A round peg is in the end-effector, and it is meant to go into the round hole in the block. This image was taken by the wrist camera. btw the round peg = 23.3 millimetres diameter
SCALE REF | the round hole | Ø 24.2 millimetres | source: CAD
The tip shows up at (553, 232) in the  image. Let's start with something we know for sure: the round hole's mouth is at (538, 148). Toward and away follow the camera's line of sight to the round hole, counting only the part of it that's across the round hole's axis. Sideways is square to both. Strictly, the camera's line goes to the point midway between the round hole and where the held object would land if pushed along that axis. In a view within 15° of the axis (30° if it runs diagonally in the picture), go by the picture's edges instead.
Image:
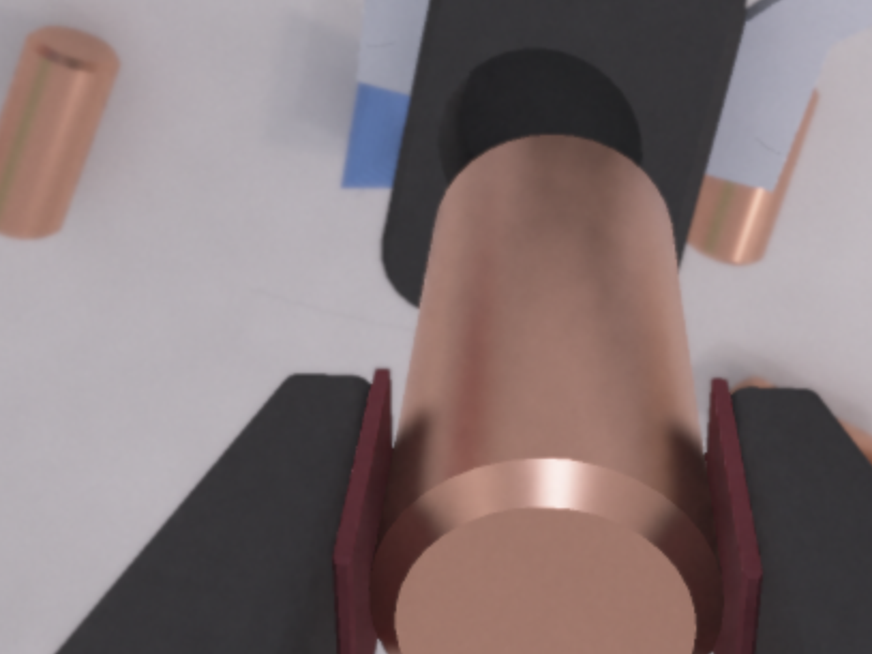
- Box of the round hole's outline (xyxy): [438, 49, 641, 245]
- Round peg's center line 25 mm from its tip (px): (549, 387)
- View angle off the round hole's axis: 21 deg
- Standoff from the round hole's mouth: 24.3 mm
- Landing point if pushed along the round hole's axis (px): (585, 154)
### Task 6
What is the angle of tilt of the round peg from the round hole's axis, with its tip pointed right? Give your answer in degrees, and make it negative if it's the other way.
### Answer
-11
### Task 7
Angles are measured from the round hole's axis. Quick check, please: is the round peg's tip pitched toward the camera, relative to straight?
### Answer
Yes
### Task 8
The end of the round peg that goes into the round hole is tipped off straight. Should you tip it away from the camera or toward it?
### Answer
away
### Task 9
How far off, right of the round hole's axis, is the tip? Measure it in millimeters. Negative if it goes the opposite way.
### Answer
5.2
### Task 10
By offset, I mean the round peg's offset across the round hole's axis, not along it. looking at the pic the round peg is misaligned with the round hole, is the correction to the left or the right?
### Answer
to the left
